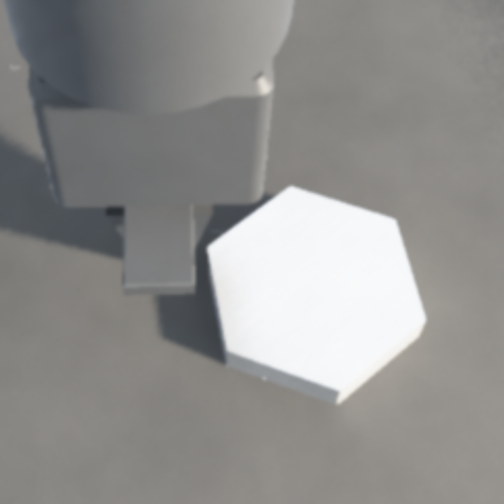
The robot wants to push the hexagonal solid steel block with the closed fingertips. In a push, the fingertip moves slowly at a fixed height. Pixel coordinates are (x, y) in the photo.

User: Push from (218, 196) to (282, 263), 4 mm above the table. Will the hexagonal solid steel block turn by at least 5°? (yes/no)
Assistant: no
